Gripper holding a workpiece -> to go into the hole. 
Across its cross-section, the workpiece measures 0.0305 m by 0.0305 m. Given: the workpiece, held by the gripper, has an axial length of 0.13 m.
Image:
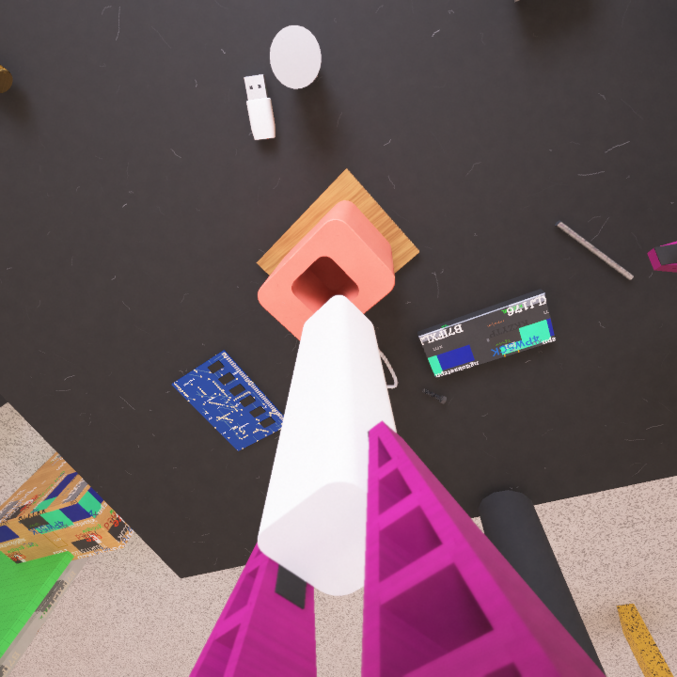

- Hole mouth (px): (325, 289)
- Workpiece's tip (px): (338, 328)
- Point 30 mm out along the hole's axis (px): (317, 310)
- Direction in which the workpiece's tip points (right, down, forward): [0.00, -0.41, 0.91]
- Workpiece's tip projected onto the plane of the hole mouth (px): (341, 315)
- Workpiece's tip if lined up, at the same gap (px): (320, 301)
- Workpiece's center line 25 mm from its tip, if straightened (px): (334, 351)
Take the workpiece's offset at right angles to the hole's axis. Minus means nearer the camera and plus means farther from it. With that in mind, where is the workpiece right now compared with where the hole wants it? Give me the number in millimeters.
+13 mm
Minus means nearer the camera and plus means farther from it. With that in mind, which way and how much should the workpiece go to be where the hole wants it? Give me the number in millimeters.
-13 mm
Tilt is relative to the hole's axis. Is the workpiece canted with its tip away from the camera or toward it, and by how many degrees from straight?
Tip away from the camera, 5°
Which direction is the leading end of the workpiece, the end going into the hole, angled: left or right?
left
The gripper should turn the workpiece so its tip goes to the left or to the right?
So the tip goes to the right.
